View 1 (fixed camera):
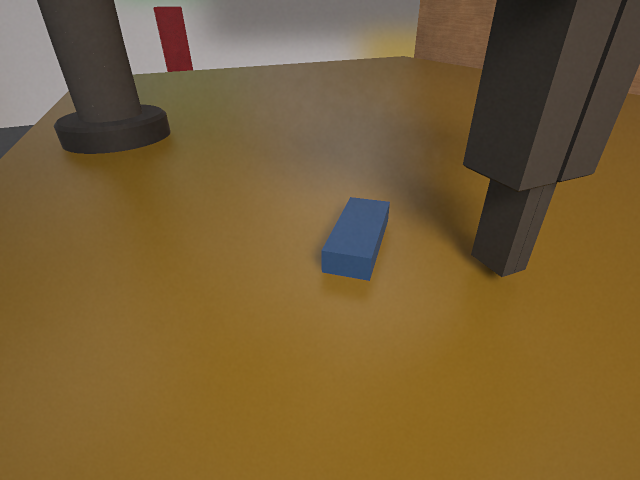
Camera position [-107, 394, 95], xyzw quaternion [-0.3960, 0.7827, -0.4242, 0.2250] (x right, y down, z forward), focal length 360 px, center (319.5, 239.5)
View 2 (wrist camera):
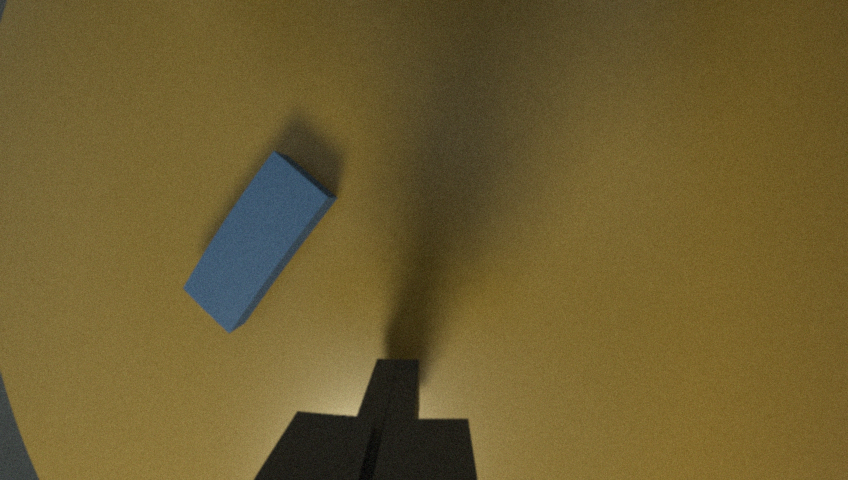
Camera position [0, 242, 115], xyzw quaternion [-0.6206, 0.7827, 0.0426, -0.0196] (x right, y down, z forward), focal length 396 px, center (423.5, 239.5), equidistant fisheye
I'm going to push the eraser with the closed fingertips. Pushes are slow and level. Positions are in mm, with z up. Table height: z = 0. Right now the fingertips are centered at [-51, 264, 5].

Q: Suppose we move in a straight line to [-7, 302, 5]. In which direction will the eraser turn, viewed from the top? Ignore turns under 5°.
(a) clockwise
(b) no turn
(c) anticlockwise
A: a

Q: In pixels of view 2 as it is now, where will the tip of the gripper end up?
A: [246, 272]

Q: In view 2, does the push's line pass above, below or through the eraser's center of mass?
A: Below it
